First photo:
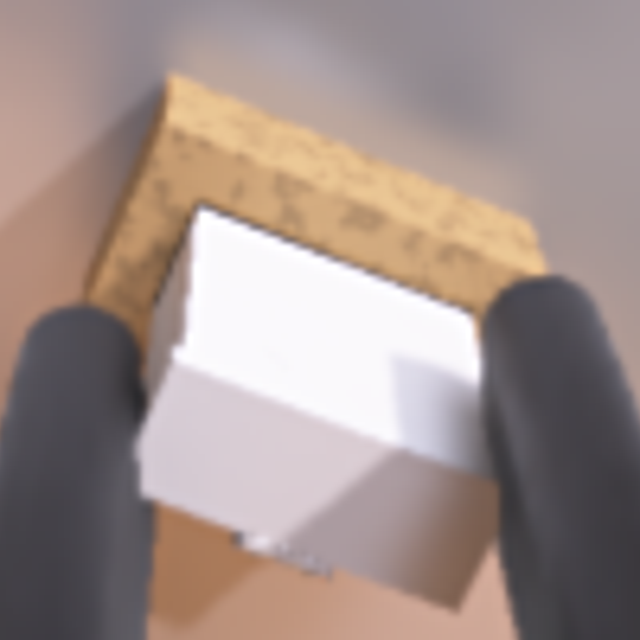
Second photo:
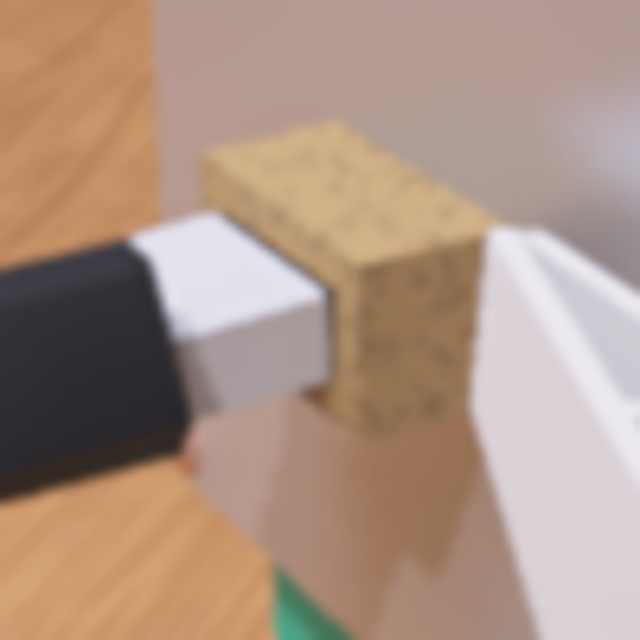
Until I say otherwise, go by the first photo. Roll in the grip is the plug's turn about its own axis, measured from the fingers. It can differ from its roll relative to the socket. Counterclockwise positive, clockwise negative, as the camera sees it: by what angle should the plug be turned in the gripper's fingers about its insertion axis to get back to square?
27°

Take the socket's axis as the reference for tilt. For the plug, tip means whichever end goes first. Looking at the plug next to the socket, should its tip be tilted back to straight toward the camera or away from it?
Its tip should be tilted back away from the camera.
